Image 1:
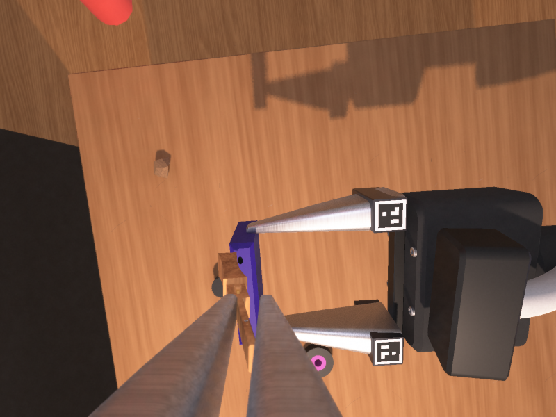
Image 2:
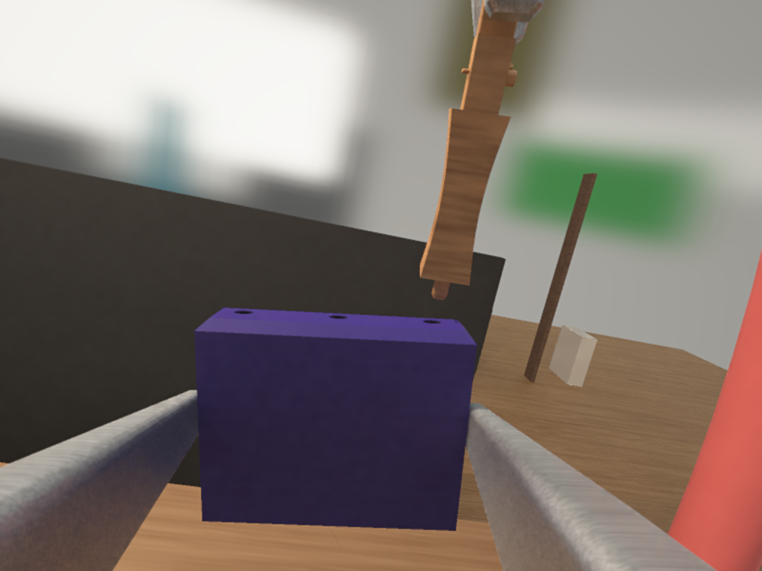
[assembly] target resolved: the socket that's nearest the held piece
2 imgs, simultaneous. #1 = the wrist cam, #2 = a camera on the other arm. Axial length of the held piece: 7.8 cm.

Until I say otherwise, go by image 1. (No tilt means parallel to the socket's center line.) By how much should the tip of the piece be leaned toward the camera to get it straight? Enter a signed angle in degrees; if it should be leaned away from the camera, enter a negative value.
9°

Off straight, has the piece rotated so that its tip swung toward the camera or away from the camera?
Away from the camera

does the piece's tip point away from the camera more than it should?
yes

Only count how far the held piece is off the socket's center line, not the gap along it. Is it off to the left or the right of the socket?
left

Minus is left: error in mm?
-6 mm

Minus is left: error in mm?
-6 mm

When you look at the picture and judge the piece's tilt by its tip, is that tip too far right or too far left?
The tip is too far left.

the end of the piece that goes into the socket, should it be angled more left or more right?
right

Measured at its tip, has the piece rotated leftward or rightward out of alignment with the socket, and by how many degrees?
Leftward, 10°
